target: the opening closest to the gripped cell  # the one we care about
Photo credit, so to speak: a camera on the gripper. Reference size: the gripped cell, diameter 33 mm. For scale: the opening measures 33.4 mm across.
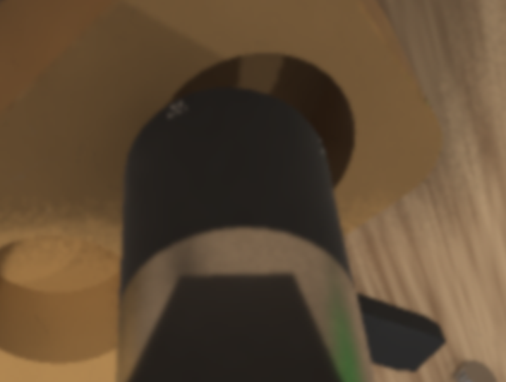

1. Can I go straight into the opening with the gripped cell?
Not yet. Swing the gripped cell's back end 5° to the right and 4° further from the camera, pivoting on its leading end. Shift the gripped cell 5.5 mm to the right and 2.2 mm nearer to the camera. Then guide it straight in.

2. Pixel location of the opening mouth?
(254, 153)

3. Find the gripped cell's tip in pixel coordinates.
(226, 183)

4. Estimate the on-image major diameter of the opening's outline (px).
209

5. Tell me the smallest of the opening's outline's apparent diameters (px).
176

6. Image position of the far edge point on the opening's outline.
(271, 230)

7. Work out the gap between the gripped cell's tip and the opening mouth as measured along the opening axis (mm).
2.6

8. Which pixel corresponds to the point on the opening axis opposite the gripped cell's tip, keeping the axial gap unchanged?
(256, 163)

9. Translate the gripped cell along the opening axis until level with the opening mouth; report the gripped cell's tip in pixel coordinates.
(224, 173)
